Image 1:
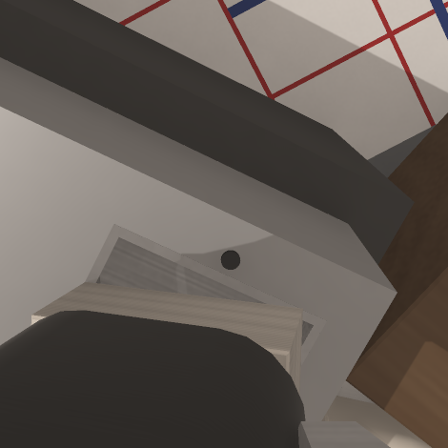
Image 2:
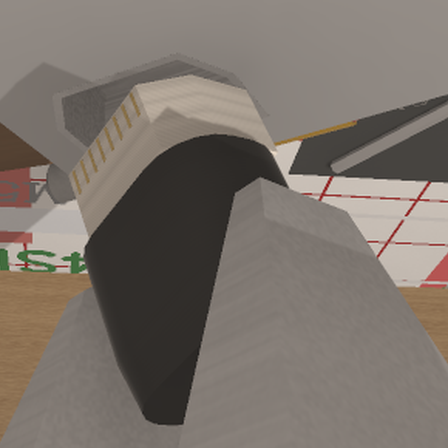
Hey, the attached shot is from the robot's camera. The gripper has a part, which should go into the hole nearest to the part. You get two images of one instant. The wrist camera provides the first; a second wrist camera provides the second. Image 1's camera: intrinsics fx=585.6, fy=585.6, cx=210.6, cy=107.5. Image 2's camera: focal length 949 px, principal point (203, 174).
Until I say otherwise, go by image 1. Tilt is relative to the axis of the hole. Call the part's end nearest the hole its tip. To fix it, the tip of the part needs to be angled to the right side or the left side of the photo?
It needs to be angled to the left side.

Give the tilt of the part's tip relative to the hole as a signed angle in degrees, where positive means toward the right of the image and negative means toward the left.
+16.7°

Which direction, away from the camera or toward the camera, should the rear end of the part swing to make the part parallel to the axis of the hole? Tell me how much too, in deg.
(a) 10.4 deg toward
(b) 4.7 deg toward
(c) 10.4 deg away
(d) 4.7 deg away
c

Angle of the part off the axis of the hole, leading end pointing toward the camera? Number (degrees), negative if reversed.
-10.4

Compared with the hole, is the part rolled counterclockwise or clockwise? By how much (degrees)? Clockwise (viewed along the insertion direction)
Counterclockwise, 25.6 deg

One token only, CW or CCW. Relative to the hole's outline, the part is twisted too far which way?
CCW

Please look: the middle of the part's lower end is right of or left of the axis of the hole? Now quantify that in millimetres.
0.0 mm
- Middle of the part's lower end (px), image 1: (186, 365)
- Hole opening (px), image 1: (187, 340)
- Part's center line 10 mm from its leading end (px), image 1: (151, 416)
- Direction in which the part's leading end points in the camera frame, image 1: [0.25, 0.01, 0.97]
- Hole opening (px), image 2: (149, 109)
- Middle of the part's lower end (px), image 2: (149, 140)
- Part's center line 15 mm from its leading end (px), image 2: (188, 238)
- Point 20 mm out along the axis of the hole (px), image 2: (147, 258)
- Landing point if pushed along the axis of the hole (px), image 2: (149, 110)
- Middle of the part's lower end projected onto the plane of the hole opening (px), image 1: (187, 339)
